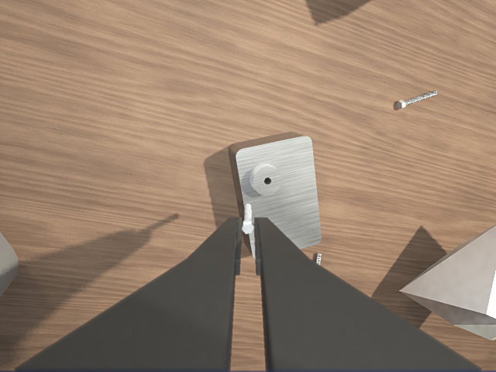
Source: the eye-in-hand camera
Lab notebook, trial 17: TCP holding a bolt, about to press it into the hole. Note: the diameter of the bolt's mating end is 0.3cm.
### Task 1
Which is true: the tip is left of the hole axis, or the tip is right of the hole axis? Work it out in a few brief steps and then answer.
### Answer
Tip at (247, 206), hole at (267, 181)
Gap along the axis ≈ 14.9 mm
Pushed straight in, it lands at (240, 197)
Its miss has a component of 27.5 px left
Scale that way ≈ 1.95 px/mm
Offset = 27.5 / 1.95 = 14.1 mm
Answer: Left
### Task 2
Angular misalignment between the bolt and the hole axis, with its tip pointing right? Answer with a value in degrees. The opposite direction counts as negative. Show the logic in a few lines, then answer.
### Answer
Tip at (247, 206)
20 mm back along its center line: (247, 222)
If it were straight, that would be at (260, 222)
The difference has a component of 12.4 px left
At about 2.43 px/mm, that's 12.4 / 2.43 = 5.1 mm
Its rear end leans asin(5.1 / 20) = 15° that way, so its tip points right
Answer: 15
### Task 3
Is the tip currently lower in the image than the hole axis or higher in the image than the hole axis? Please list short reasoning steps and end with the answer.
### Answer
Tip at (247, 206), hole at (267, 181)
Gap along the axis ≈ 14.9 mm
Pushed straight in, it lands at (240, 197)
Its miss has a component of 14.1 px down in the image
Scale that way ≈ 1.94 px/mm
Offset = 14.1 / 1.94 = 7.3 mm
Answer: Lower
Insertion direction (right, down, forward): [-0.26, -0.26, 0.93]
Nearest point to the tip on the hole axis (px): (277, 189)
